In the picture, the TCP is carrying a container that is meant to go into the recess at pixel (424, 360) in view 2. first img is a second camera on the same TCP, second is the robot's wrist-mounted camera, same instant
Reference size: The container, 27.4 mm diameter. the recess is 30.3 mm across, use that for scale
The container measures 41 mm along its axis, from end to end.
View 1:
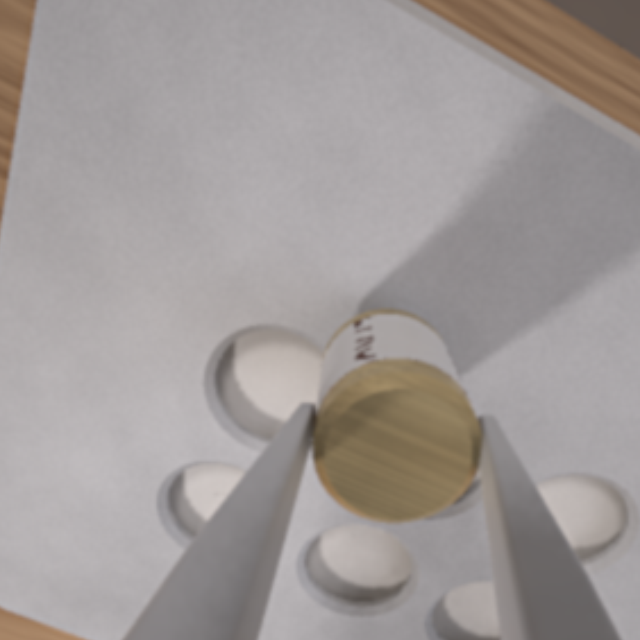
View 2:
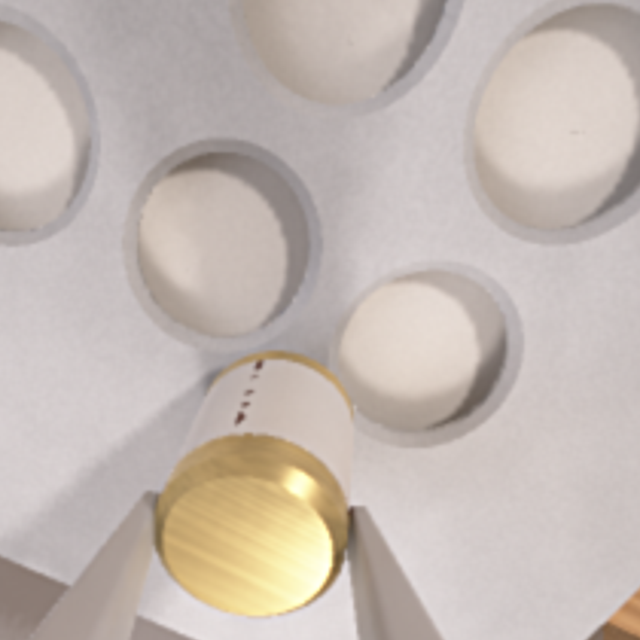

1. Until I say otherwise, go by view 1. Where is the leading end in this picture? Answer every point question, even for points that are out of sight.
[385, 369]
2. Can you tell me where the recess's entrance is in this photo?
[275, 393]
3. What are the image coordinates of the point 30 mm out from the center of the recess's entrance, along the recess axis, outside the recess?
[245, 462]
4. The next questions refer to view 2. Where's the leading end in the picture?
[278, 419]
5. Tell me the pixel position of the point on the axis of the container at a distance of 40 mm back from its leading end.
[246, 544]
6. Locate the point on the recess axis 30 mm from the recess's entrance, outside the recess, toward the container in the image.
[458, 423]
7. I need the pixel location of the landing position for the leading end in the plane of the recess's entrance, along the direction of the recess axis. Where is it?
[278, 408]
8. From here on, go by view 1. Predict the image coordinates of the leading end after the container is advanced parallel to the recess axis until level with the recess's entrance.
[386, 358]
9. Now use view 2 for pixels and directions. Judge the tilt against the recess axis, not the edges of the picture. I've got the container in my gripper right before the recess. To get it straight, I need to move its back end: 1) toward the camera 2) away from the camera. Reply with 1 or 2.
1
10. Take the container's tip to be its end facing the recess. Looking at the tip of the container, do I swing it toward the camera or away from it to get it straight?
Away
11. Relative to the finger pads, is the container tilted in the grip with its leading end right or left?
Right
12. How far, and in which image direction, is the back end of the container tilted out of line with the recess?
7° to the left
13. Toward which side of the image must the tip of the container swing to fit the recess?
Left
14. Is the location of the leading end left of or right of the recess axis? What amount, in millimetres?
Left, 27.5 mm
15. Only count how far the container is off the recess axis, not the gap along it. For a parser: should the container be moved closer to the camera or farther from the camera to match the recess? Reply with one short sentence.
It should be moved closer to the camera.
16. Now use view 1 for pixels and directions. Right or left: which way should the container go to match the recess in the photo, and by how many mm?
Left, 21.9 mm
